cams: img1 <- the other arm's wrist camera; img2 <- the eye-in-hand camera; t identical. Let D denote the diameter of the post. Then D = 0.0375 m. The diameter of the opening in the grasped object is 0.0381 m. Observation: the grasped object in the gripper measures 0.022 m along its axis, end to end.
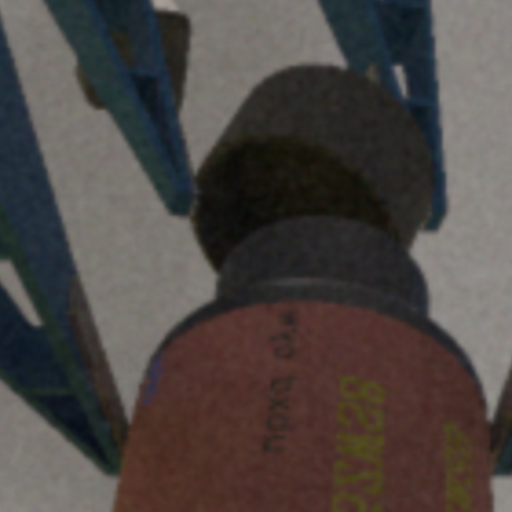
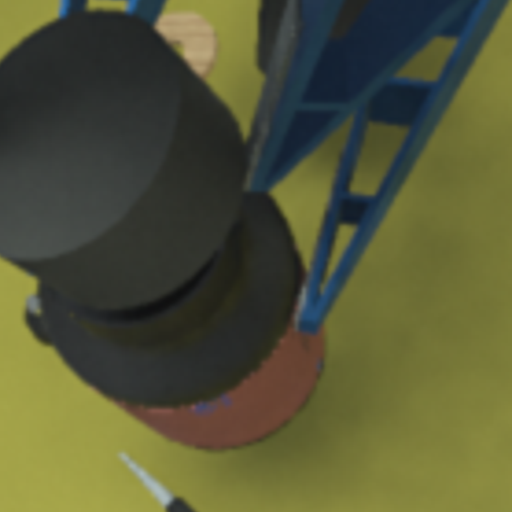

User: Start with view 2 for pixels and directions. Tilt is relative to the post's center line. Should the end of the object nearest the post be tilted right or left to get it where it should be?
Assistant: left
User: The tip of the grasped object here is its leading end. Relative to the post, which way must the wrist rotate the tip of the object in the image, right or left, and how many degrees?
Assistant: Left, 14.9 degrees
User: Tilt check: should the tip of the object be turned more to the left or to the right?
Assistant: left
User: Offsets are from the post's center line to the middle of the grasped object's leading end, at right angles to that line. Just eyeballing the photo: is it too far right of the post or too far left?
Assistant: It's too far right.
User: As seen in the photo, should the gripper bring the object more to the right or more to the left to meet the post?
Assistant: It should bring it more to the left.
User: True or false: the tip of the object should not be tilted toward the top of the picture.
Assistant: False
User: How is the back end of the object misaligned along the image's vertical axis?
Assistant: Tilted up
